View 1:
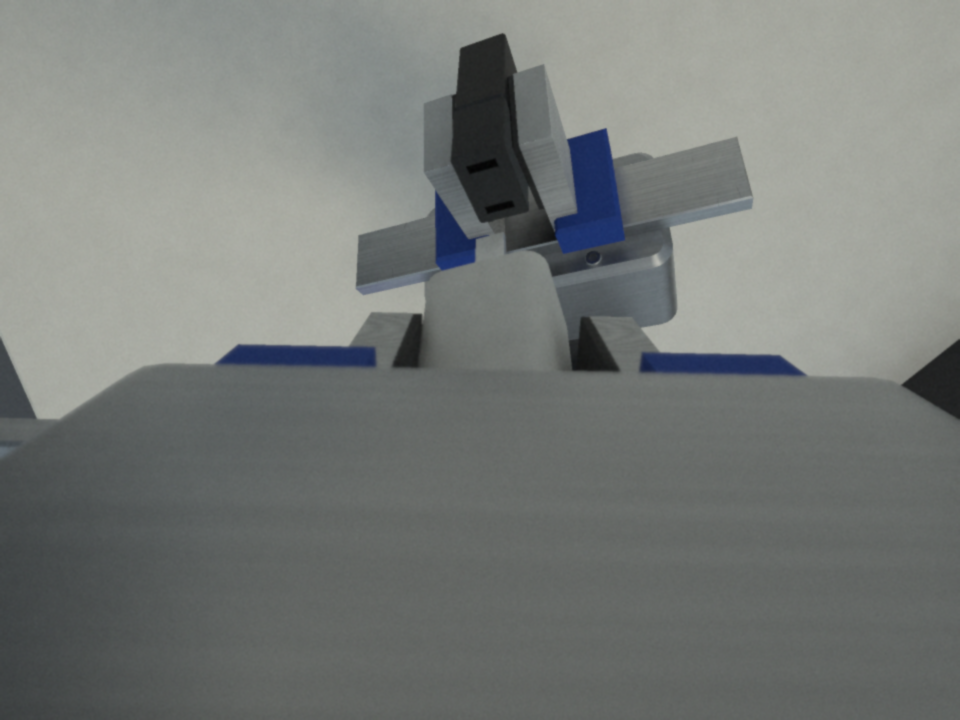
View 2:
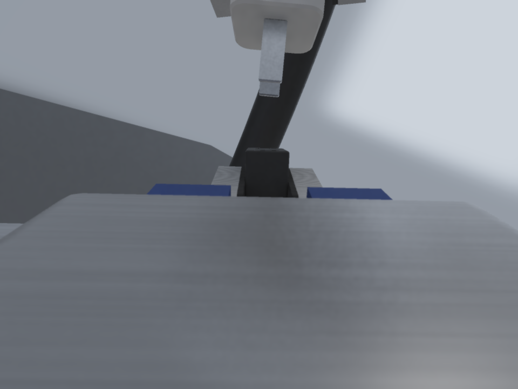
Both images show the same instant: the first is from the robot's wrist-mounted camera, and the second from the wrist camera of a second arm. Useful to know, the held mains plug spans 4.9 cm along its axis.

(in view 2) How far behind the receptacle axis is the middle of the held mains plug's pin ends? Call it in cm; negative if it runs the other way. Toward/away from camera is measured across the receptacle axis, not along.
-0.60

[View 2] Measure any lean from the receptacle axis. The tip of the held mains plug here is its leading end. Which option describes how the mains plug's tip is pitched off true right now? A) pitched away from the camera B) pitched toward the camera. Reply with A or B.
B

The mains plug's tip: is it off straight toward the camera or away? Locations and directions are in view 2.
Toward, by 10°.

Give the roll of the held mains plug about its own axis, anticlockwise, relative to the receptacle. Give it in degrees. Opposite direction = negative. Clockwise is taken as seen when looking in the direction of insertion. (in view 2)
-1

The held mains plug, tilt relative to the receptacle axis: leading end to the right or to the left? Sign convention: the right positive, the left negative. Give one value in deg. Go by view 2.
-4

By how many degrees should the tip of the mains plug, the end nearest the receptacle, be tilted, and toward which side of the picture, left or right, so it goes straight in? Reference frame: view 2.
4° to the right

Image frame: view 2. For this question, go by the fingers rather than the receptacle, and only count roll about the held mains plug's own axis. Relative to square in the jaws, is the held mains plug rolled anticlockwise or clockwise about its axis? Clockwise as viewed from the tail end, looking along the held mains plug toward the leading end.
Anticlockwise
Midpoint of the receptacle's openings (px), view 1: (491, 187)
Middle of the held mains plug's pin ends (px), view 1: (499, 259)
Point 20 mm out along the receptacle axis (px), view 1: (489, 250)
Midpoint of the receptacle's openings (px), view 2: (266, 149)
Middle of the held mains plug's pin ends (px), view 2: (269, 89)
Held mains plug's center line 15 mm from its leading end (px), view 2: (274, 37)
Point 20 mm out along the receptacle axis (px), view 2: (268, 83)
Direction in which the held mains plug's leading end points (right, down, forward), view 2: [-0.09, 1.00, 0.03]
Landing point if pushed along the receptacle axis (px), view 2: (267, 150)
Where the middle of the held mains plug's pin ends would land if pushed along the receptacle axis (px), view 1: (499, 205)
